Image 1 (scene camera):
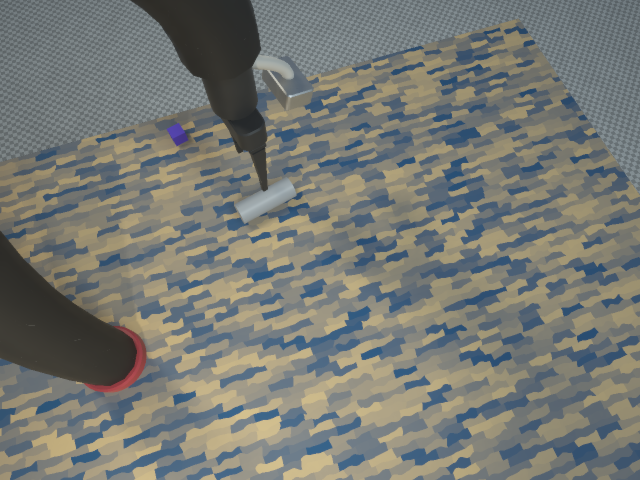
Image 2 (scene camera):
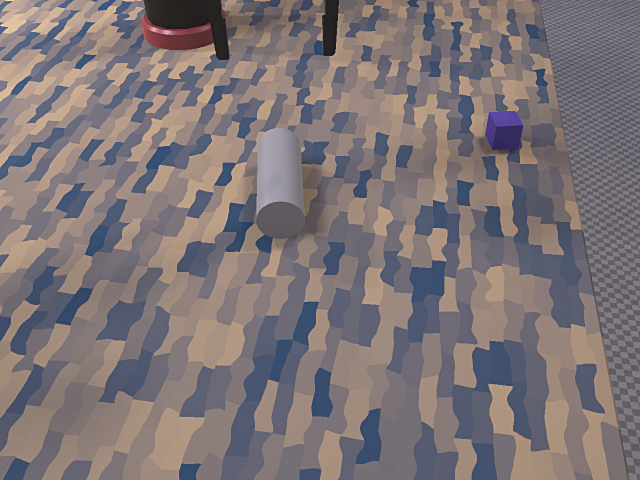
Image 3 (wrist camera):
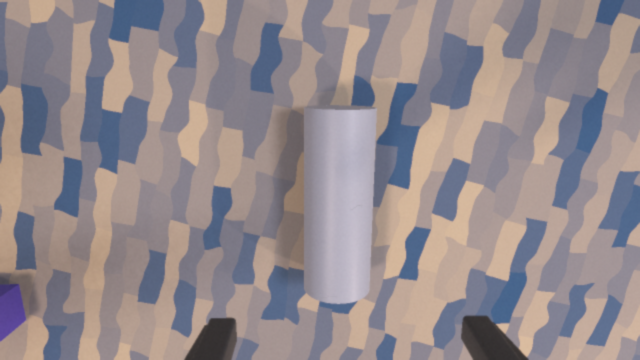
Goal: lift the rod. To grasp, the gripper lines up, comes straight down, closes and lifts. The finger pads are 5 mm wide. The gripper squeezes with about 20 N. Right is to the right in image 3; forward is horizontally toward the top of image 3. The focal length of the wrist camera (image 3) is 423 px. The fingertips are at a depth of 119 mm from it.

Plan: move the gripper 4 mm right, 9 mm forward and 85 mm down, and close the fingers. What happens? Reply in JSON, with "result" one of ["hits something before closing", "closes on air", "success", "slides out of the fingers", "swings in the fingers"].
{"result": "slides out of the fingers"}

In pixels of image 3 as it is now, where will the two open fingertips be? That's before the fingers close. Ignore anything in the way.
(275, 209) and (408, 208)

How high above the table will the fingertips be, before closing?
31 mm
